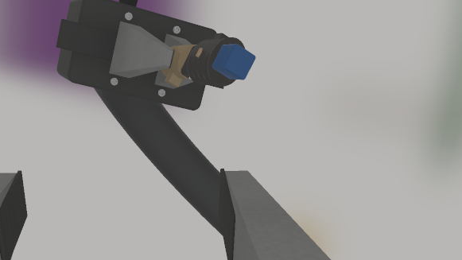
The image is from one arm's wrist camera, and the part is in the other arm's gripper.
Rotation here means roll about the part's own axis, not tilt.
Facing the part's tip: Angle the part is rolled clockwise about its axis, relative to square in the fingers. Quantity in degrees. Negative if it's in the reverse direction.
16
